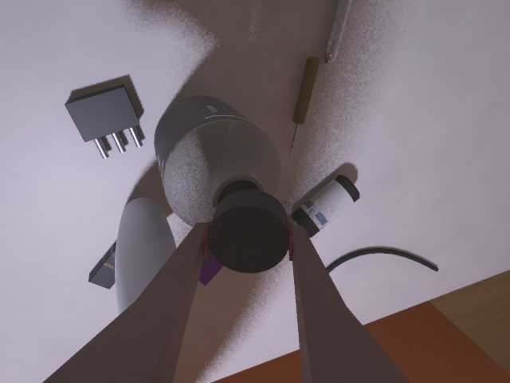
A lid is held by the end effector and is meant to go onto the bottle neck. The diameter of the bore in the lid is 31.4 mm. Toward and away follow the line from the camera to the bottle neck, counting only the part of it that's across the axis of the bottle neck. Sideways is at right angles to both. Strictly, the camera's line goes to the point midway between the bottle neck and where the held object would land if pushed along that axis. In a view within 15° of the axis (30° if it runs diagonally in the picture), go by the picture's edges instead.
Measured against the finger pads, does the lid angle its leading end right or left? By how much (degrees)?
0.0°
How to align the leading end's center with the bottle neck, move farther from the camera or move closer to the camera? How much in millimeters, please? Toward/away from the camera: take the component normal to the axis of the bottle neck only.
2.7 mm closer
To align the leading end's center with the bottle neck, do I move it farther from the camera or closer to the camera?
closer
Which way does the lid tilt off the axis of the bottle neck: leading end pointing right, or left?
right
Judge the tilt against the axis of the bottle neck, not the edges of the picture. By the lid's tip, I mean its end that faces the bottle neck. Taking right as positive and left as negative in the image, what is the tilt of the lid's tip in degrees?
19.3°
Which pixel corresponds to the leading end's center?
[250, 222]
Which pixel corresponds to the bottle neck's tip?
[240, 201]
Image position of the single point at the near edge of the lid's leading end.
[233, 192]
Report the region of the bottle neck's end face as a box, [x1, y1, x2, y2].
[213, 176, 265, 224]
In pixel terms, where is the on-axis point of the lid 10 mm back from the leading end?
[249, 234]
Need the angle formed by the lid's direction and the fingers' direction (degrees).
0.0
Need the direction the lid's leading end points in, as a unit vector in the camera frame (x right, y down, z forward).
[0.02, -0.45, 0.89]
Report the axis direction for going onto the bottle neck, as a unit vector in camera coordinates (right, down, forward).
[-0.35, -0.42, 0.83]
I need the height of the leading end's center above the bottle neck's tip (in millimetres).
17.2
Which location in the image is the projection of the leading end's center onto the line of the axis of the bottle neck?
[250, 217]
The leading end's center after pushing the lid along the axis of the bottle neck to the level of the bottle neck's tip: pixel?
[240, 205]
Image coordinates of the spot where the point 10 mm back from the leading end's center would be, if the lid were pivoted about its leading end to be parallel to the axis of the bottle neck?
[257, 233]
